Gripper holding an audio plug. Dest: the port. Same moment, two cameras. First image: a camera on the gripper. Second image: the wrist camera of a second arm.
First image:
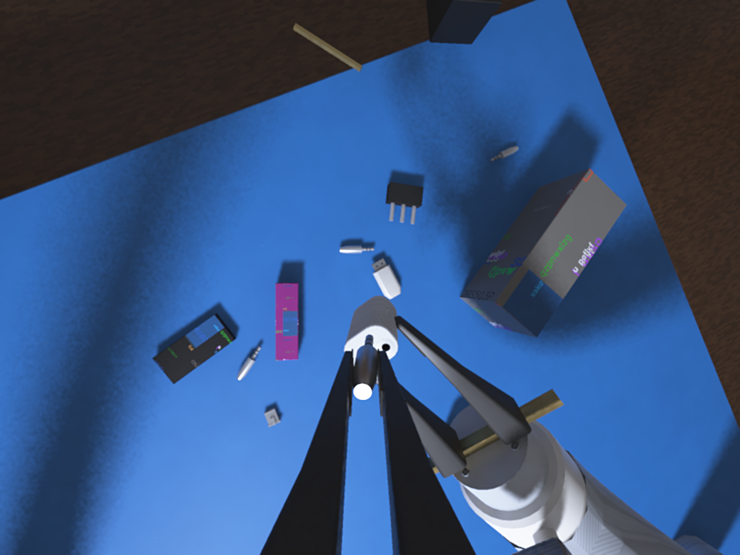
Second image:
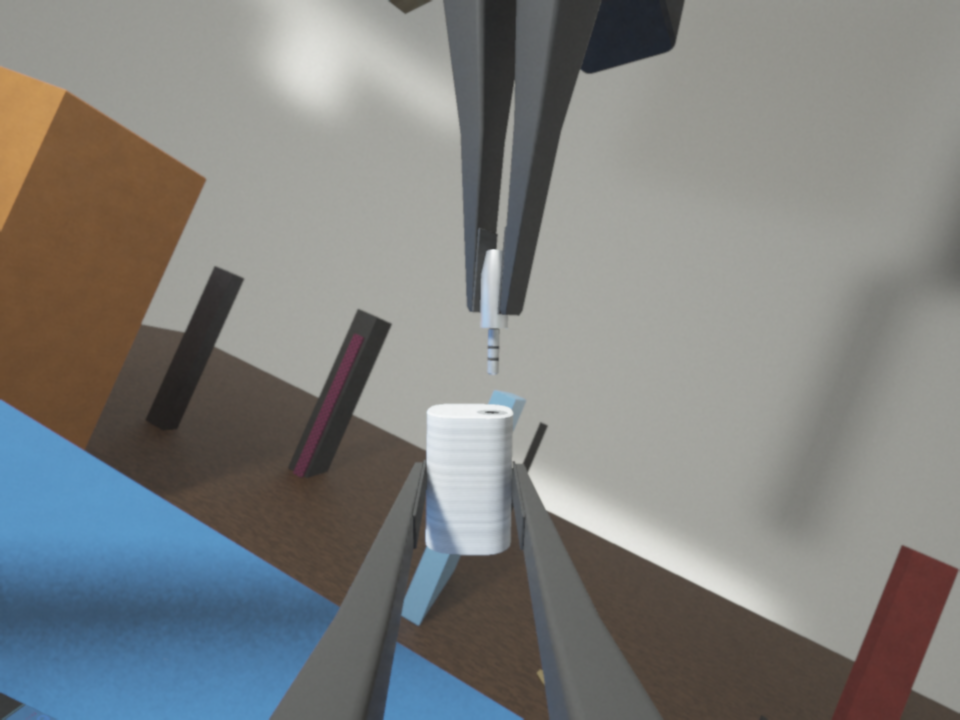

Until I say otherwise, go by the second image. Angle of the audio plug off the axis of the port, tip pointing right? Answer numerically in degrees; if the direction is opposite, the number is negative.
0

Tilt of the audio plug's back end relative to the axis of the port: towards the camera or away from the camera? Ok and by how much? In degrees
0 deg

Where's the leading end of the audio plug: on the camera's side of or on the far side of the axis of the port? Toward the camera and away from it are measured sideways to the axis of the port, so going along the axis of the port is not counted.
far side

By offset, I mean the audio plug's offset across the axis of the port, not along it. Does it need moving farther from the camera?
No.

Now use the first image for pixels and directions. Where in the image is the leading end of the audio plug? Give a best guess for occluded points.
[369, 337]

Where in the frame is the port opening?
[385, 347]

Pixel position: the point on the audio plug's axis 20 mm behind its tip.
[366, 363]

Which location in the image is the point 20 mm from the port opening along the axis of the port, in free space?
[385, 372]

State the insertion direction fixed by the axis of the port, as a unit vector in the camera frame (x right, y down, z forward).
[0.07, -0.29, 0.95]

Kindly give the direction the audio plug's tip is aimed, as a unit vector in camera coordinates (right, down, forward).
[0.07, -0.28, 0.96]

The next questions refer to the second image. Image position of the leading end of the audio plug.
[492, 374]

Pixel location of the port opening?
[492, 412]

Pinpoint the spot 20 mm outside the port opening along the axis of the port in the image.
[493, 340]

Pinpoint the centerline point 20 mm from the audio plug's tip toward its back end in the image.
[494, 307]

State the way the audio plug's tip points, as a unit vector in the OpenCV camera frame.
[-0.02, 1.00, 0.05]

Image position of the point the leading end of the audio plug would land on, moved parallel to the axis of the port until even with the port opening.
[492, 405]

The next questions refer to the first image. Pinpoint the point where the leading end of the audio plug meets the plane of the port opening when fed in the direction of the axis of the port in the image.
[370, 327]
